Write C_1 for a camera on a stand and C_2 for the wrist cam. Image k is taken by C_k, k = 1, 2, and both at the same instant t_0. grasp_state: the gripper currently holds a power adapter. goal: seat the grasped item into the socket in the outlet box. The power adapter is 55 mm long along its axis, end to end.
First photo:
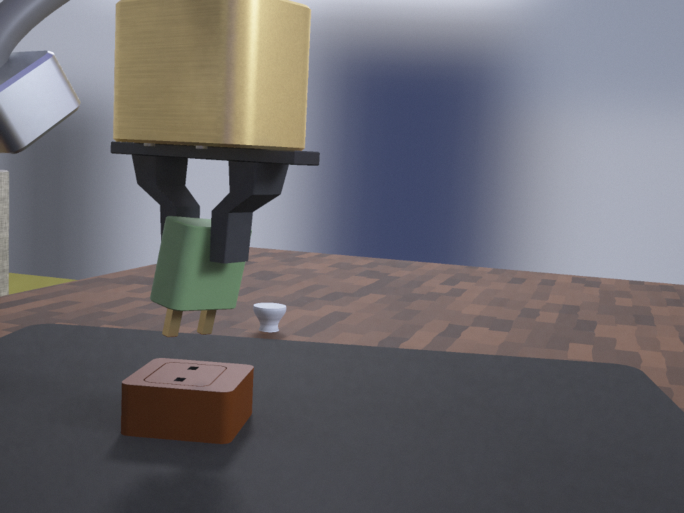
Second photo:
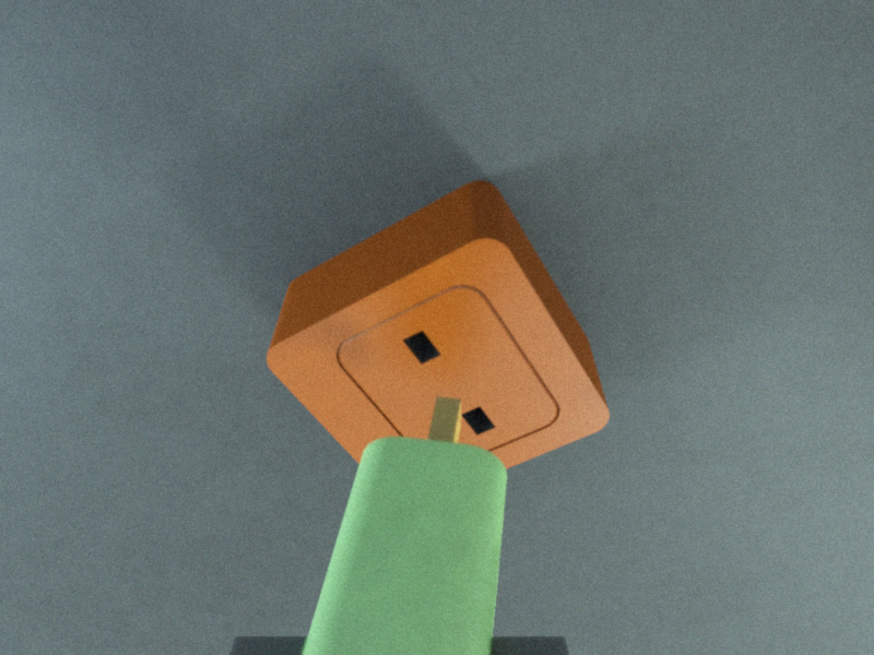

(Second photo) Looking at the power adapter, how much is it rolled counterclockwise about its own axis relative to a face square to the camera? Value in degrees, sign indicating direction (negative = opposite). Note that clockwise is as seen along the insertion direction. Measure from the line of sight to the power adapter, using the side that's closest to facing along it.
+6
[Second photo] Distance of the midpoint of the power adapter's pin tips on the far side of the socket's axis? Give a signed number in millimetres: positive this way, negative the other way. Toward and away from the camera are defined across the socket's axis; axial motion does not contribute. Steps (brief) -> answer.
The second photo: tip at (448, 452), socket at (451, 385)
The first photo: tip at (187, 334), socket at (186, 373)
Let g be the gap along the axis, d the offset away from the second photo's camera, and s the offset to the right in the second photo
s ≈ -0.7 mm
In the second photo it looks 11.6 mm out along the axis: 0.64 g + 0.77 d = 11.6
In the first photo it looks 18.4 mm out along the axis: 0.97 g + 0.18 d + 0.18 s = 18.4
Solving: g = 19.3 mm, d = -1.0 mm
So: -1.0
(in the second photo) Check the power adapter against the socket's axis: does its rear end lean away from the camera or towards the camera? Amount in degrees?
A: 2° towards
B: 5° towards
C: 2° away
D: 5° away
D
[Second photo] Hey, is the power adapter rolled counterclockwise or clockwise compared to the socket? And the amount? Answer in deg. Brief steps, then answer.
Across its tip, its midline runs from (437, 451) to (460, 453)
Matched to the socket, that would run from (439, 455) to (458, 449)
So it's rolled about 31° clockwise
So: 31° clockwise
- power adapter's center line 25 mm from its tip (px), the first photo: (197, 284)
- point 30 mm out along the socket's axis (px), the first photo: (188, 312)
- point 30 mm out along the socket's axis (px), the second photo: (454, 504)
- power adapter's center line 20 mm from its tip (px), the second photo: (430, 552)
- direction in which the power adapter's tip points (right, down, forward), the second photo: [0.15, -0.64, 0.75]
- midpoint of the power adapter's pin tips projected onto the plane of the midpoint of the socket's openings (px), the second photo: (447, 381)
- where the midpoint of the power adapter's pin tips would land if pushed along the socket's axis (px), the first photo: (186, 374)
